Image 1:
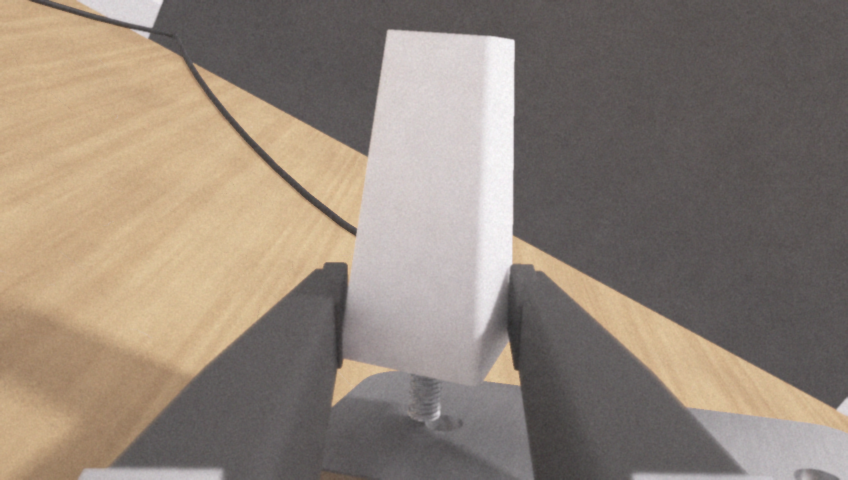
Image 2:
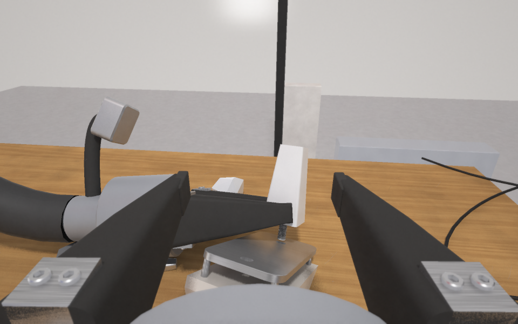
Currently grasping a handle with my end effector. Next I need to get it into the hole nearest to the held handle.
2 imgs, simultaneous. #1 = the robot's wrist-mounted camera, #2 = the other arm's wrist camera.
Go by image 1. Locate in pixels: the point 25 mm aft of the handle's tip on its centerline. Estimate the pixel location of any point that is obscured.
(431, 317)
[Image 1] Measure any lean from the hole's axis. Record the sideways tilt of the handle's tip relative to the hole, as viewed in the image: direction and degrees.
Left, 4°
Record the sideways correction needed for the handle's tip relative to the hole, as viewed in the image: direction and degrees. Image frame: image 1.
Right, 4°
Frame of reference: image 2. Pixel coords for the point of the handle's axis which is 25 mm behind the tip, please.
(285, 213)
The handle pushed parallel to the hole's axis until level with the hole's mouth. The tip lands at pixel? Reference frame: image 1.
(423, 422)
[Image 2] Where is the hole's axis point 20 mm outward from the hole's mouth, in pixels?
(285, 221)
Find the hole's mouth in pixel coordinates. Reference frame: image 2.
(280, 242)
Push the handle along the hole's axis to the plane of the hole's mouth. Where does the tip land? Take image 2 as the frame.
(280, 241)
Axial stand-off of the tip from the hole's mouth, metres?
0.0022 m
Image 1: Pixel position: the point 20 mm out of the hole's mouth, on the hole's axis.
(445, 344)
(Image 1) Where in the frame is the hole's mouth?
(444, 423)
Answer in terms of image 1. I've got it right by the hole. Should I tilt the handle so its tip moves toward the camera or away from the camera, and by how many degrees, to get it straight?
Tip toward the camera, 4°
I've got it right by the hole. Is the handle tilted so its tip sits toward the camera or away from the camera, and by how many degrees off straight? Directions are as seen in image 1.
Tip away from the camera, 4°
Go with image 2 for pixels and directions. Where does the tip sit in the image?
(281, 239)
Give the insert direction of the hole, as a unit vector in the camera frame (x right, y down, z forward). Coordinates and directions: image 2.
[-0.21, 0.98, -0.03]
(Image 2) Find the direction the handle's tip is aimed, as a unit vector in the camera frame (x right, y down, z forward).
[-0.14, 0.99, 0.03]
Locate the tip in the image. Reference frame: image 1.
(423, 414)
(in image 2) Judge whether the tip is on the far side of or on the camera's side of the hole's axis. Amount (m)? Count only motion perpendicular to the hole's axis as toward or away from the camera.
0.0051 m to the far side
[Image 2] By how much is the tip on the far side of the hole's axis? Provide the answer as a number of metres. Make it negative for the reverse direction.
0.0051
